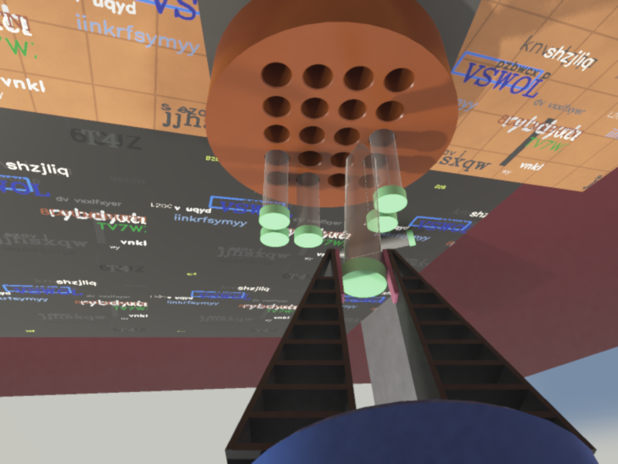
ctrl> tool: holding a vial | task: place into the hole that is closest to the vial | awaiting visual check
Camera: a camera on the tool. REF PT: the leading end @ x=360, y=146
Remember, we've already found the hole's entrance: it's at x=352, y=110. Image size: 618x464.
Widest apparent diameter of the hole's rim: 28 px
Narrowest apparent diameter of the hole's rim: 20 px

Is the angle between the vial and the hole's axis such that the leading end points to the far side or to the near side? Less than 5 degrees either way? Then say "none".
Far side
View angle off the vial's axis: 37 degrees
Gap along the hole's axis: 33 mm

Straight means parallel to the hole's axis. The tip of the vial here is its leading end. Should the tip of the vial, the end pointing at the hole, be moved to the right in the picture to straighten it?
No
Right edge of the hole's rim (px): x=366, y=108
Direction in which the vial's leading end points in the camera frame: [0.08, -0.74, 0.67]
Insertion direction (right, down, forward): [0.00, -0.86, 0.52]
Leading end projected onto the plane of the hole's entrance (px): x=356, y=105

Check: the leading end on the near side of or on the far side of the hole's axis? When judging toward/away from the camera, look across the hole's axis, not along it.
Near side

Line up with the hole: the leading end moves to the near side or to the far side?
Far side
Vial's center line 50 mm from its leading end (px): x=361, y=207
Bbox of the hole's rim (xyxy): [338, 99, 366, 120]
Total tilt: 12 degrees
